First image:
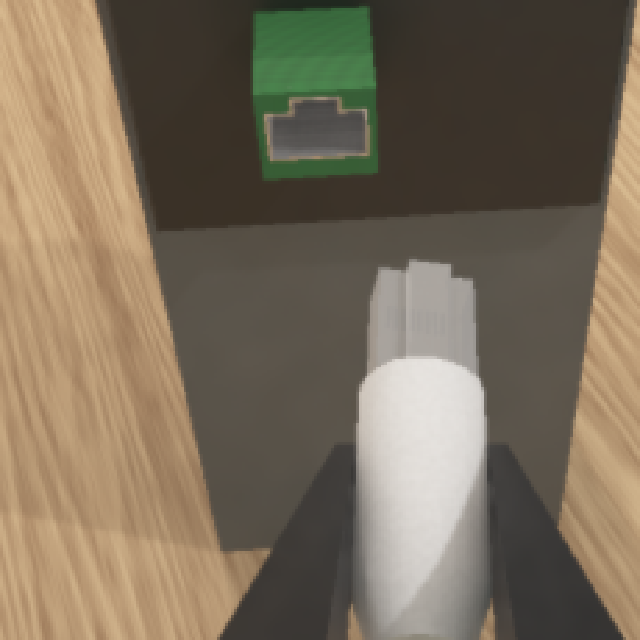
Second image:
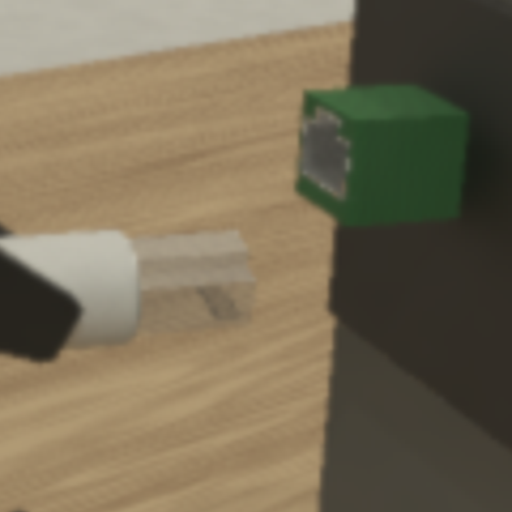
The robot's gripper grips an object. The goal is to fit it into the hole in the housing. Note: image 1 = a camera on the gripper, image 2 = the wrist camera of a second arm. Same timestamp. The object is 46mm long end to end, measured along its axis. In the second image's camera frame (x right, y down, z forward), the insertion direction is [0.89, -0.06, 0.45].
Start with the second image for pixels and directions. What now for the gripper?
Swing the object's tail end 5 deg toward the viewer, pivoting on its leading end. Twist it 12 deg anticlockwise, as seen from its tail end. Move the object 15 mm toward the top of the picture and 7 mm away from the viewer. Then guide it straight in.
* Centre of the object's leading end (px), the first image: [421, 289]
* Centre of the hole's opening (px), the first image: [317, 135]
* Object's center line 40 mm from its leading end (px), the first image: [421, 601]
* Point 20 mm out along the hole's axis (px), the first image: [321, 250]
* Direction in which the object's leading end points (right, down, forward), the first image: [0.00, -0.69, 0.72]
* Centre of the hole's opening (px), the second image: [324, 157]
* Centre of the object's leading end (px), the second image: [238, 278]
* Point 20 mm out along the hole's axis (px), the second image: [186, 166]
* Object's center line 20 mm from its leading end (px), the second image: [85, 290]
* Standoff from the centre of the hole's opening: 17 mm
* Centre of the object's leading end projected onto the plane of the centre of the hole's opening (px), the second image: [358, 267]
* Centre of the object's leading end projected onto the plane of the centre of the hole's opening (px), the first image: [410, 193]
